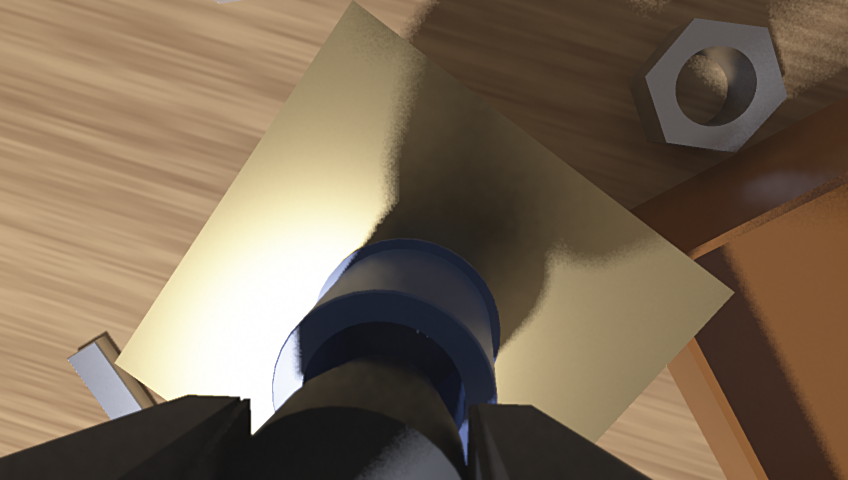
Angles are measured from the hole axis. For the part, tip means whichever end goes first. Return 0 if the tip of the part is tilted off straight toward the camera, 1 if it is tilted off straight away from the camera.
1
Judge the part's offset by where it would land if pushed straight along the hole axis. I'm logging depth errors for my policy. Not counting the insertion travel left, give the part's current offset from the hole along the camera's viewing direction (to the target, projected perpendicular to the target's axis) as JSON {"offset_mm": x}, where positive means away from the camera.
{"offset_mm": 1.4}
